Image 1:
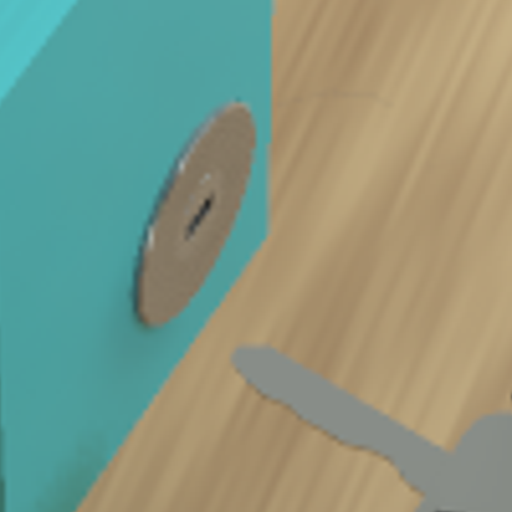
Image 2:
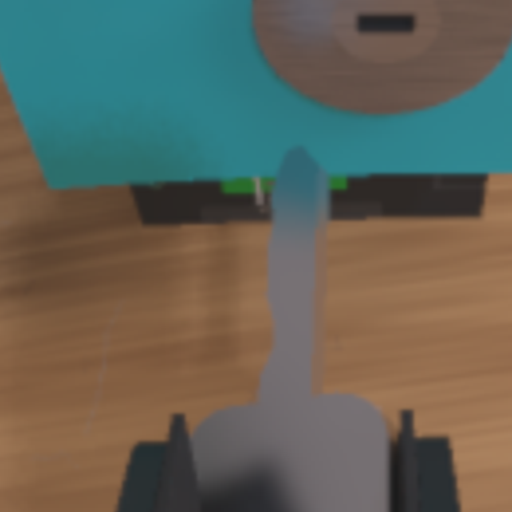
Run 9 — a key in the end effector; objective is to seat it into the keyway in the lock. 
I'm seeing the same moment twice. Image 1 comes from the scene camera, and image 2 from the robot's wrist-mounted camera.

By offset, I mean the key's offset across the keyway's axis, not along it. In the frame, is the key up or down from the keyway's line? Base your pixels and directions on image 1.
It's down from the line in the frame.
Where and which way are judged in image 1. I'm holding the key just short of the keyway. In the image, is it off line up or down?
down
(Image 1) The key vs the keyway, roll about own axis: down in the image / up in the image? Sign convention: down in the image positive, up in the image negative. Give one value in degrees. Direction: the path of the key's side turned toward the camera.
24
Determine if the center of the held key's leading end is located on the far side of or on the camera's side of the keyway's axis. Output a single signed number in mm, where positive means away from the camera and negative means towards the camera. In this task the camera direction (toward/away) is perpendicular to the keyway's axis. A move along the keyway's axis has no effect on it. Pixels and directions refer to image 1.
3.0
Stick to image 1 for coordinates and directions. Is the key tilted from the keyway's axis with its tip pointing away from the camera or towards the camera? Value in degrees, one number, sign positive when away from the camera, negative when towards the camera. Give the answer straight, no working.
-7
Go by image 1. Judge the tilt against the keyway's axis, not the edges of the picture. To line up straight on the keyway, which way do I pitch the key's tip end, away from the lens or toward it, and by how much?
Away from the lens, 7°
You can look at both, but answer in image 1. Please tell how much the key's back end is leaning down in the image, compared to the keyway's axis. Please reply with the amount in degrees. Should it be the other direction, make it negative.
7
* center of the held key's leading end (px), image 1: (234, 355)
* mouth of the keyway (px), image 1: (199, 216)
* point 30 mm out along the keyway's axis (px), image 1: (409, 306)
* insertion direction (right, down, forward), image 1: [-0.86, -0.39, 0.32]
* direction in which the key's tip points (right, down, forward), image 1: [-0.84, -0.51, 0.18]
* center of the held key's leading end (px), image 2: (299, 153)
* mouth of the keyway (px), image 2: (386, 22)
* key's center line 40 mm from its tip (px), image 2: (286, 498)
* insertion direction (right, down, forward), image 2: [-0.01, -0.90, 0.44]
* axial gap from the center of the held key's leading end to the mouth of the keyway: 10.6 mm
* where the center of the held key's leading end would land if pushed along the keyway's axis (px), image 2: (301, 91)
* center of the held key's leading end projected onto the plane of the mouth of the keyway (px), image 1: (160, 323)
